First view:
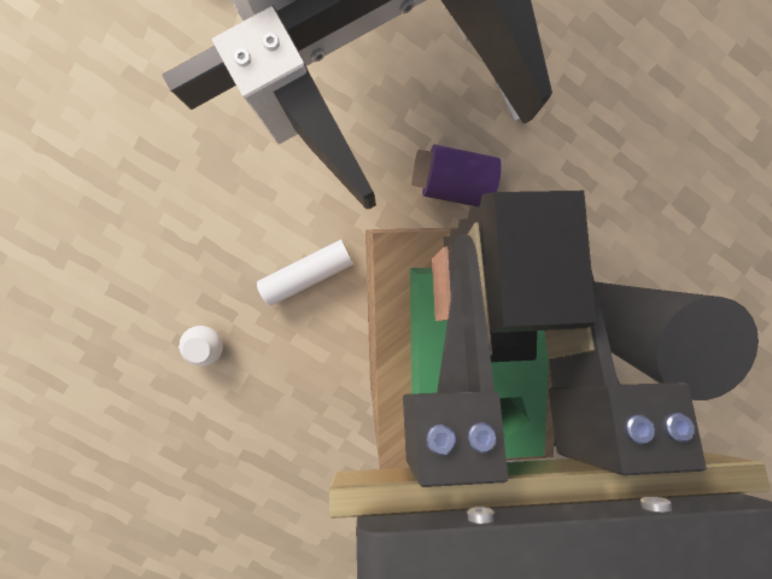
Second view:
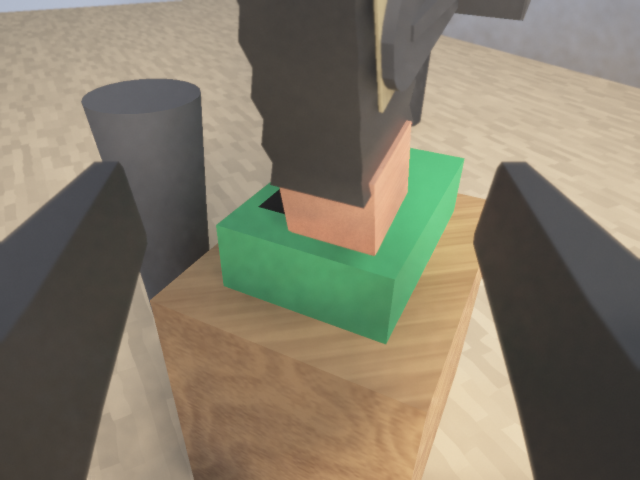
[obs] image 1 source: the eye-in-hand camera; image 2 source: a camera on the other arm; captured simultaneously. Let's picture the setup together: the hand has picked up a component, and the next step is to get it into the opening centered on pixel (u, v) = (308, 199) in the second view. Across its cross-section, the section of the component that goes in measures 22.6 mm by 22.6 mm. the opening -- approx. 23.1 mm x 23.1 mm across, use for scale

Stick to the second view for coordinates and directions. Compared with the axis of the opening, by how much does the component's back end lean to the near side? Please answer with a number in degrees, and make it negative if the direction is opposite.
+13

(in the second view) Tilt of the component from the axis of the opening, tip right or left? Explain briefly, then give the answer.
Tip at [349, 213]
30 mm back along its center line: [342, 110]
If it were straight, that would be at [356, 95]
The difference has a component of 14.8 px left
At about 4.74 px/mm, that's 14.8 / 4.74 = 3.1 mm
Its back end leans asin(3.1 / 30) = 6° that way, so its tip points right
=> Right

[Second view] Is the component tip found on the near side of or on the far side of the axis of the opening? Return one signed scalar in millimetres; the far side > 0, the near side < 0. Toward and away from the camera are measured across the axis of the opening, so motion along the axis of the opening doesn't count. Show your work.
The second view: tip at [349, 213], opening at [308, 199]
The first view: tip at [463, 288], opening at [509, 334]
Let g be the gap along the axis, d the offset away from the second view's camera, and s the offset to the right in the second view
s ≈ 11.7 mm
In the second view it looks -3.7 mm out along the axis: 0.87 g + 0.49 d - 0.02 s = -3.7
In the first view it looks -22.7 mm out along the axis: 0.44 g + 0.79 d - 0.44 s = -22.7
Solving: g = 12.4 mm, d = -29.1 mm
=> -29.1

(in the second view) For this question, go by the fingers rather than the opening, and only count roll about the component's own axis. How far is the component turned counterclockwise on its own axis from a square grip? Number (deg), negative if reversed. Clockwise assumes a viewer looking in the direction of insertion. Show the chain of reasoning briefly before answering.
Across its tip, its midline runs from [311, 204] to [389, 224]
Square in the fingers, that would run from [311, 203] to [389, 224]
So it's rolled about 0°
=> 0

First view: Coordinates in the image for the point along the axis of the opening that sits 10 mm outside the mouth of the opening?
[519, 341]

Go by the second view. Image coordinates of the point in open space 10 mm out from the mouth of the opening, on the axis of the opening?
[308, 170]

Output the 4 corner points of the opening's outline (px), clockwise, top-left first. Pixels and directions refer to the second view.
[257, 206], [293, 176], [355, 191], [325, 225]

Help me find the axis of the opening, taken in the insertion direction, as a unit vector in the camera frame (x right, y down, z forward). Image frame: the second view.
[-0.01, 0.83, 0.56]

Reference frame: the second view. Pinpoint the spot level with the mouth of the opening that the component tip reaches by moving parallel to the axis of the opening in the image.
[346, 254]

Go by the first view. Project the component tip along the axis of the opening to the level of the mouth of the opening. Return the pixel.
[455, 283]
